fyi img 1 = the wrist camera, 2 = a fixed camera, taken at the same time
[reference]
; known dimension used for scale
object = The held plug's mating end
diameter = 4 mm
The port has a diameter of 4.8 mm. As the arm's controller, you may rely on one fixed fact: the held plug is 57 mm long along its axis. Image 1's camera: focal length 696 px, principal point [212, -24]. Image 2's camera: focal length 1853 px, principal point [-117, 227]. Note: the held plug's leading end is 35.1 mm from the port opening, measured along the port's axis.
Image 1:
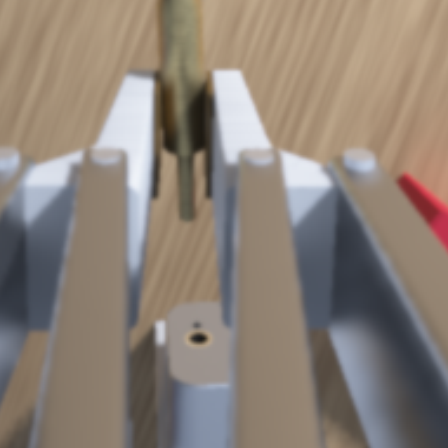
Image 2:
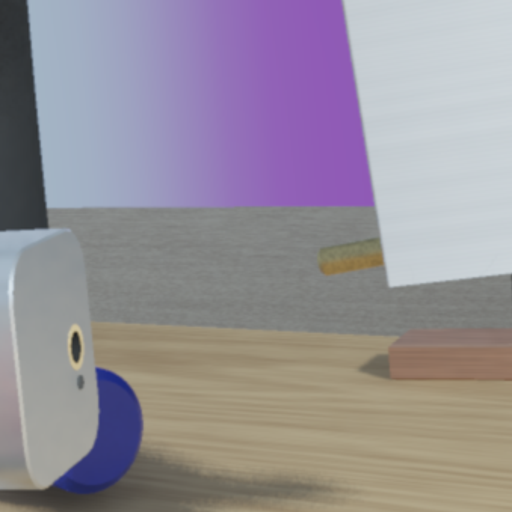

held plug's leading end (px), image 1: [187, 218]
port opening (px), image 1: [198, 338]
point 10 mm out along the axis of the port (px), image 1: [199, 299]
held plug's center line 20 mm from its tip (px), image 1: [184, 136]
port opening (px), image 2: [75, 347]
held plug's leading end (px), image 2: [319, 262]
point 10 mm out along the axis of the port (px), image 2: [142, 345]
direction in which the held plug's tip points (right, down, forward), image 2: [-0.90, 0.19, 0.39]
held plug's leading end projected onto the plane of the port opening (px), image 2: [76, 272]
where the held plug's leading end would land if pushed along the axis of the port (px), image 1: [186, 366]
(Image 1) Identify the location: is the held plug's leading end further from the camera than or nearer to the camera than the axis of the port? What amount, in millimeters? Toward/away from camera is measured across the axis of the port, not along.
10.5 mm nearer
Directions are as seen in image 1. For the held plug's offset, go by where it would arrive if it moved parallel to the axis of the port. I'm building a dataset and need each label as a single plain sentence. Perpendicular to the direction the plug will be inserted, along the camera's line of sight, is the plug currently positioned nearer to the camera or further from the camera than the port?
It is positioned nearer to the camera.
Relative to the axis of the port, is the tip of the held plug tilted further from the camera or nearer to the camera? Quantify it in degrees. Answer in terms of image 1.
8° further
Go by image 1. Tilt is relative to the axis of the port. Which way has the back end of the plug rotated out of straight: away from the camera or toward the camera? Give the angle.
Toward the camera, 8°
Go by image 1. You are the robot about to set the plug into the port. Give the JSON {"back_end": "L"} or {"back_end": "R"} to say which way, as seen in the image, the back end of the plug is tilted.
{"back_end": "L"}
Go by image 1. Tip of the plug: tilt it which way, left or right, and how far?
3° to the left
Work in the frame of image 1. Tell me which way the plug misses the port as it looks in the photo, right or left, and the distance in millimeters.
Left, 2.9 millimeters
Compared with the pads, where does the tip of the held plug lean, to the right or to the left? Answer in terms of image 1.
right
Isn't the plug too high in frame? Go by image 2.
Yes
